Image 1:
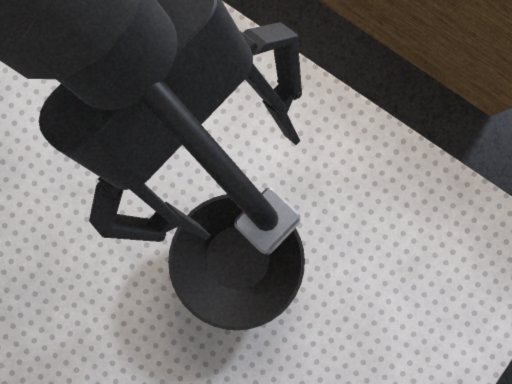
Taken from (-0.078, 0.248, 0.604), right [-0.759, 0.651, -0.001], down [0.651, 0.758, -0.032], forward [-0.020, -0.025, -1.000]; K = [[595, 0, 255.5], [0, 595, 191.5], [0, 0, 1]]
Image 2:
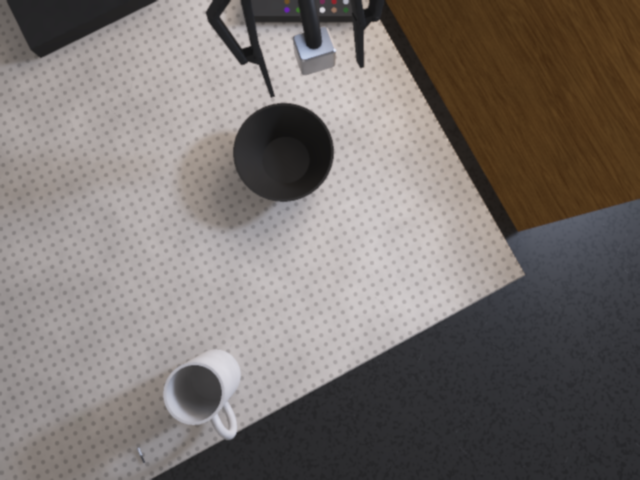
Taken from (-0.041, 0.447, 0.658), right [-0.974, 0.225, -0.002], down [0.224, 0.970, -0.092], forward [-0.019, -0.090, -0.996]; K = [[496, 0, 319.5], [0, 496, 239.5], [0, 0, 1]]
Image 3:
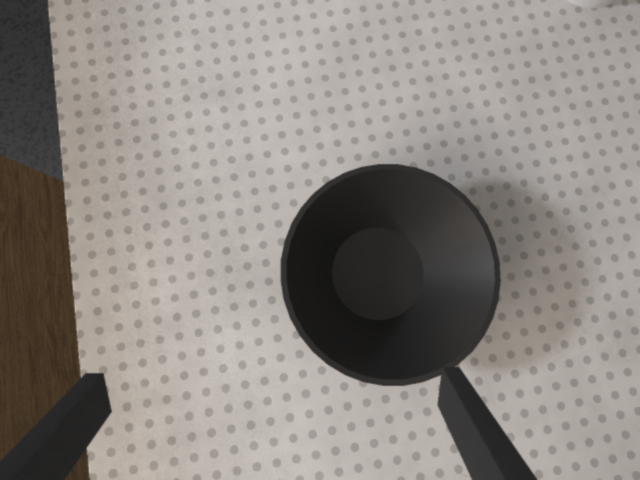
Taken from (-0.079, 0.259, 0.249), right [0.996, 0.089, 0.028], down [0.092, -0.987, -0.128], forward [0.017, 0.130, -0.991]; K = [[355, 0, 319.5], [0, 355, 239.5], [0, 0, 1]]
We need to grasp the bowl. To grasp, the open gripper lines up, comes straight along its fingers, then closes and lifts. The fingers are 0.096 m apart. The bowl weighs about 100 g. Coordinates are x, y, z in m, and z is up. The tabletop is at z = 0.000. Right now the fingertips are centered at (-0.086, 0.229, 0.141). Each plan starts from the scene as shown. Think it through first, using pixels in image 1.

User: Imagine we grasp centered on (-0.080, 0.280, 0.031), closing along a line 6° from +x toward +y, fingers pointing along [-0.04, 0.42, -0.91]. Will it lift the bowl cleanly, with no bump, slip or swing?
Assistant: Open fingertips: (244, 271) and (313, 198)
Their height above the table: 0.031 m
Way in: clear.
The fingers overlap it by 0.017 m from their tips.
Width at the pads: 0.014 m
Once gripped, the pads press on it about 20° from head-on.
Weight: about 100 g
Center of mass: (237, 259)
That's more twist than the pads can resist.
Answer: No

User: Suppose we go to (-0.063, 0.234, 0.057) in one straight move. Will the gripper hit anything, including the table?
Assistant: Path of the gripper's tip: (247, 185) to (234, 209)
Height above the table: 0.141 m to 0.057 m
Nothing is in the way.
Answer: No.

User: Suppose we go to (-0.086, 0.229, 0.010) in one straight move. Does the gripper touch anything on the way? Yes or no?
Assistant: Path of the gripper's tip: (247, 185) to (249, 190)
Height above the table: 0.141 m to 0.010 m
After 0.115 m, a finger hits the bowl at (210, 221).
Answer: Yes

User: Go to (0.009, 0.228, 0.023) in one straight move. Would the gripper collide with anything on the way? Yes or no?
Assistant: Path of the gripper's tip: (247, 185) to (175, 253)
Height above the table: 0.141 m to 0.023 m
After 0.121 m, a finger hits the bowl at (219, 199).
Answer: Yes
